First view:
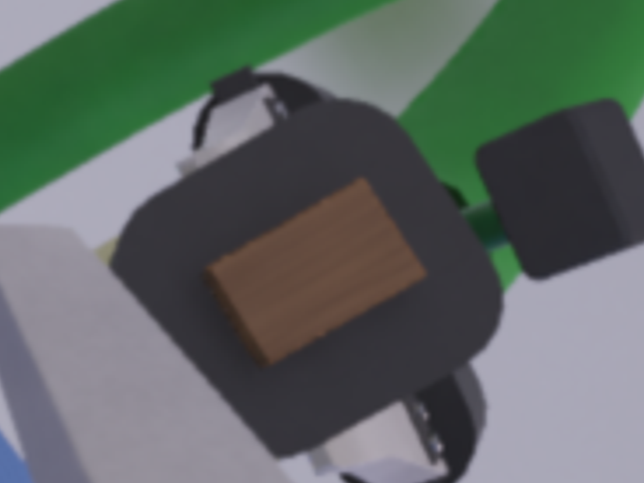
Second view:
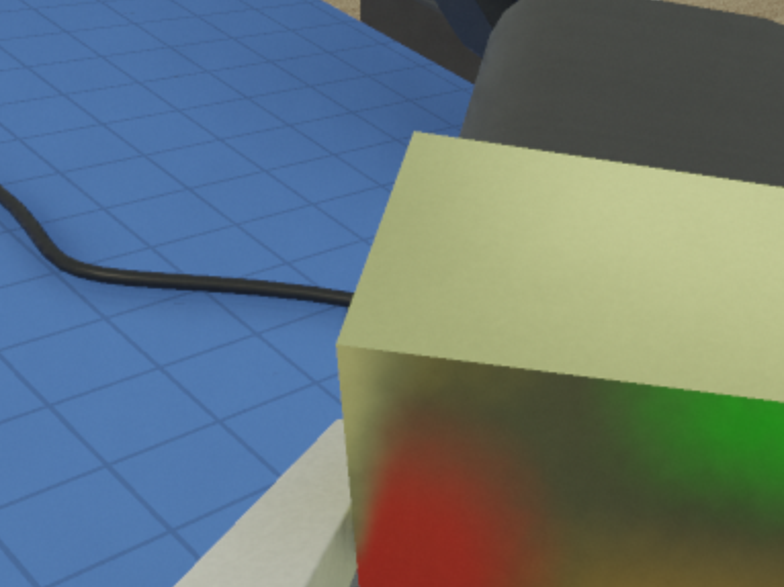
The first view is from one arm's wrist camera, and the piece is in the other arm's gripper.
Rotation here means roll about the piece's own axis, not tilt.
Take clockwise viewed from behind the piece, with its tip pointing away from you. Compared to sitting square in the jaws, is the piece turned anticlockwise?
No
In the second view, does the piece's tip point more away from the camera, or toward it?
Away
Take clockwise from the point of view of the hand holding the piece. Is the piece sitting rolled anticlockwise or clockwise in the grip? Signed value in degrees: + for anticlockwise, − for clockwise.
-7
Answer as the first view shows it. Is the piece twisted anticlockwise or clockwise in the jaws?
Anticlockwise
